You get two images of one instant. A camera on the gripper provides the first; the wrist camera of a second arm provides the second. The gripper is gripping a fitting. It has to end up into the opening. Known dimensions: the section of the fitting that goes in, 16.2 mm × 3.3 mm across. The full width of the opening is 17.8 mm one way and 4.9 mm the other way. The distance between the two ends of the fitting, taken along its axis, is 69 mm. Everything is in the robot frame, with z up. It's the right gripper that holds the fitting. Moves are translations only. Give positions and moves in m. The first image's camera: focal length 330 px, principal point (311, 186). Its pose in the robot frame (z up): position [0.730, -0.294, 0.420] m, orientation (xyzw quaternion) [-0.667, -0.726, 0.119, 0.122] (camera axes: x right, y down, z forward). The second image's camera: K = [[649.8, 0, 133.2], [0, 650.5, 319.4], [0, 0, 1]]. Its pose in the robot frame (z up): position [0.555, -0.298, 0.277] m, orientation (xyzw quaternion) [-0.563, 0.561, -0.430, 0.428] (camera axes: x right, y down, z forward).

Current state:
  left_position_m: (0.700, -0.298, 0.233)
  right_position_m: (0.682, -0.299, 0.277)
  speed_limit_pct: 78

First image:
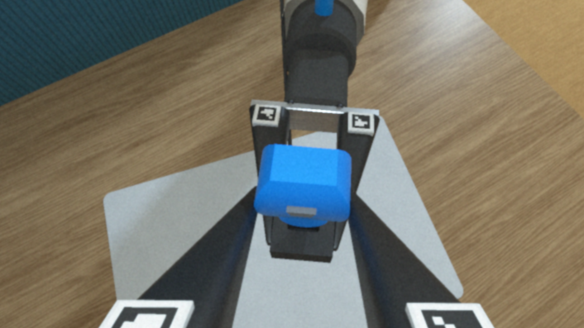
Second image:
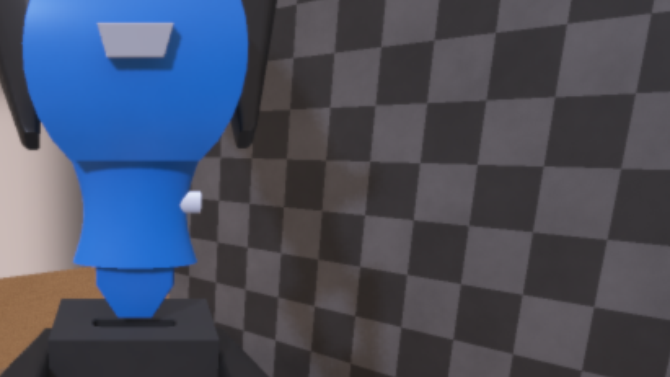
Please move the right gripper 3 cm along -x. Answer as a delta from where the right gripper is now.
(-0.030, 0.000, 0.000)
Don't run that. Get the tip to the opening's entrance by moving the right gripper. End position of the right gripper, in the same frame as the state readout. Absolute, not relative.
(0.683, -0.299, 0.276)
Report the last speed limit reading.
78%
